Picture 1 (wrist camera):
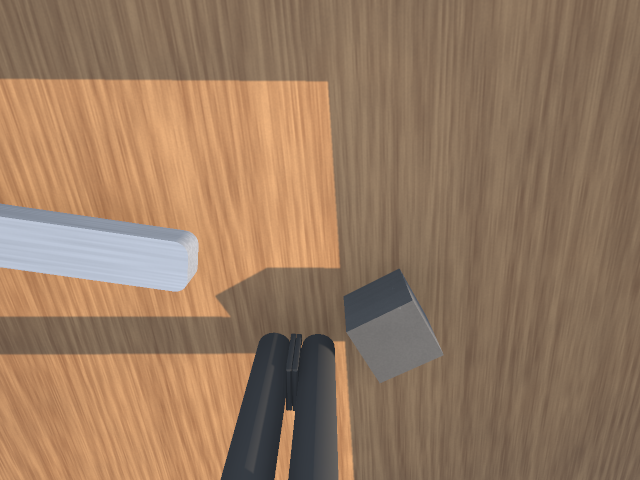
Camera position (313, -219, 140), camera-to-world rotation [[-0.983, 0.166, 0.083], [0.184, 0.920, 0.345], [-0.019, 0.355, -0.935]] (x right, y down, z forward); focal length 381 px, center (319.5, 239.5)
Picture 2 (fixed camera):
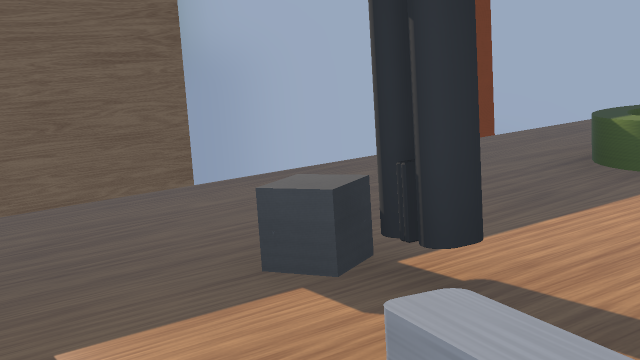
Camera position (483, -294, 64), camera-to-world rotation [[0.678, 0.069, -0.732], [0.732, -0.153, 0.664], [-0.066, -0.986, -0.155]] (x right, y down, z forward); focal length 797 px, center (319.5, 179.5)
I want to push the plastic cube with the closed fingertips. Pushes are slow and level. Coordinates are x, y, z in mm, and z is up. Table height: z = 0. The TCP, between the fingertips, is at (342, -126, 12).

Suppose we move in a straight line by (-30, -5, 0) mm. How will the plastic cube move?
It slides along with almost no turn.

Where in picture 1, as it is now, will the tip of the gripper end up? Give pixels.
(367, 331)

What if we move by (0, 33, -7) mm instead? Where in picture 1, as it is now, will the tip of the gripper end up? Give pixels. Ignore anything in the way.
(312, 402)
